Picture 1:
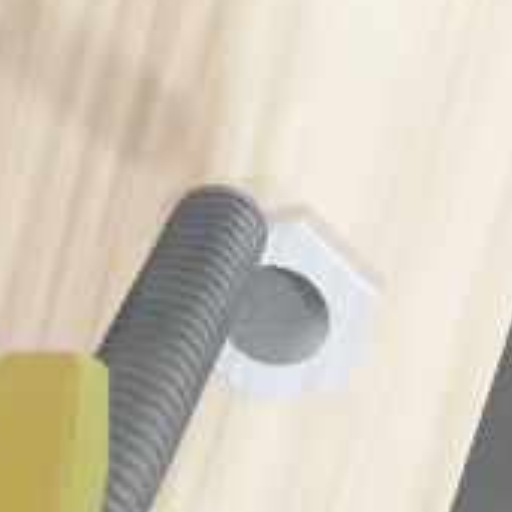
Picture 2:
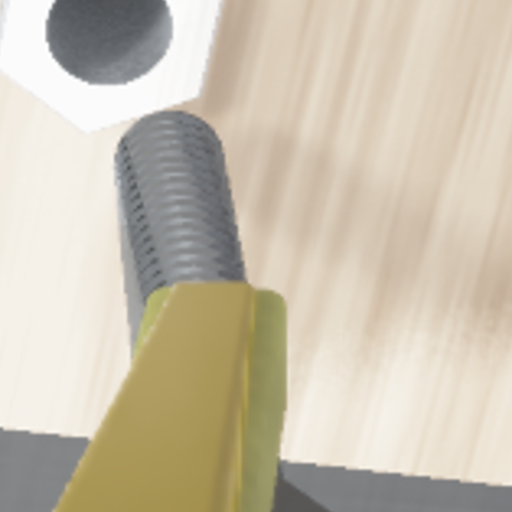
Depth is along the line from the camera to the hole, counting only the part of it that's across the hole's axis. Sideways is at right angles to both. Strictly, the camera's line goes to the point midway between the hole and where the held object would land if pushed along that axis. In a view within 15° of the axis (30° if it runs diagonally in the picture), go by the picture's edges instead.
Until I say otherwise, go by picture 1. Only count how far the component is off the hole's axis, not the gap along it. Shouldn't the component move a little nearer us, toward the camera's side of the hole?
No
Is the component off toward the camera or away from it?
toward
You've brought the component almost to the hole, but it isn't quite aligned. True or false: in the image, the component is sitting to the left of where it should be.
True
